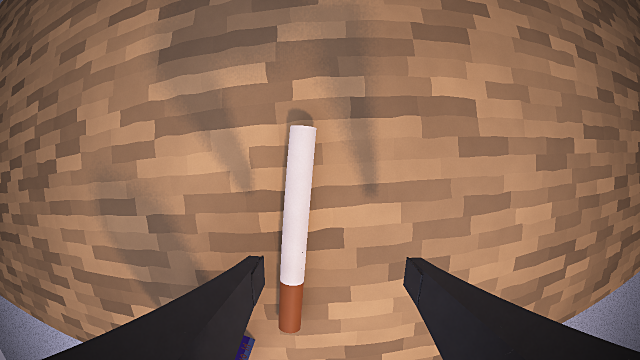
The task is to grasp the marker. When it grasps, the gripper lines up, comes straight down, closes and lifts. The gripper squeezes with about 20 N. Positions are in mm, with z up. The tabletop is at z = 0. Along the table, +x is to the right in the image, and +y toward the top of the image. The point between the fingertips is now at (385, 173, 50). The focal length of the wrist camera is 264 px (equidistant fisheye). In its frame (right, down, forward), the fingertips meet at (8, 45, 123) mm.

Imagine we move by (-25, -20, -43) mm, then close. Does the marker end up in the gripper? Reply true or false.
true

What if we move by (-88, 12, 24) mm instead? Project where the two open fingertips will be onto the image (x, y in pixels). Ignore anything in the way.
(96, 246) and (209, 266)

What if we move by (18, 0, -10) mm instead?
(301, 263) and (428, 261)

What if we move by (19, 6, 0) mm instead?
(301, 260) and (439, 257)

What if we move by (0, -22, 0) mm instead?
(267, 306) and (400, 307)

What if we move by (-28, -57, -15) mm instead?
(234, 335) and (344, 342)

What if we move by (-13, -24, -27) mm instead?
(254, 285) and (367, 289)
